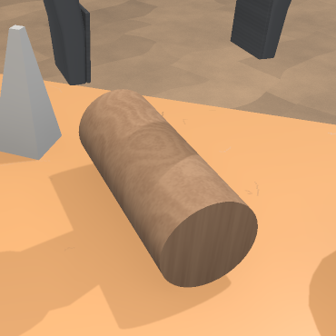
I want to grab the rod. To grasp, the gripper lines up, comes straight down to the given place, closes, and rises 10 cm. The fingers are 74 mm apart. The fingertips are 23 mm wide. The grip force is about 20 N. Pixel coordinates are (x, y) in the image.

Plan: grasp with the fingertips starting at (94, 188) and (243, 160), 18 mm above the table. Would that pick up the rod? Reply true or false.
true
